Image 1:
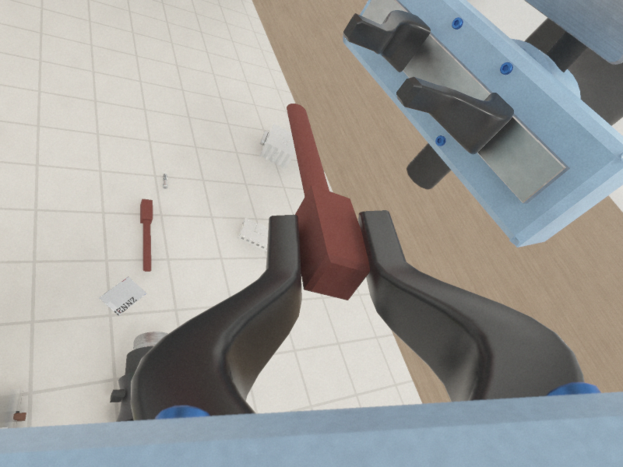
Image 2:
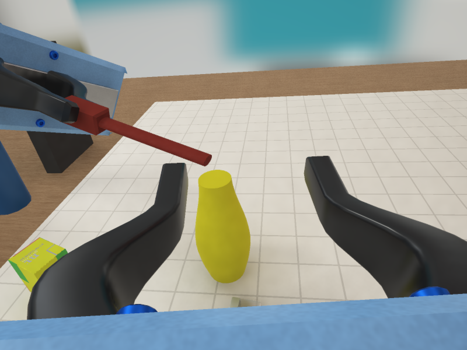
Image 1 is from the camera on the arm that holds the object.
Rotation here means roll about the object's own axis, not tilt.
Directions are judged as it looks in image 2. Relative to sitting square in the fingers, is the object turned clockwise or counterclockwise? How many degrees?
28° counterclockwise
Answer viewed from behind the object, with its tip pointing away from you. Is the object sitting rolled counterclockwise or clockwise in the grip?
Clockwise
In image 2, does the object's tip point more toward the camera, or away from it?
Toward
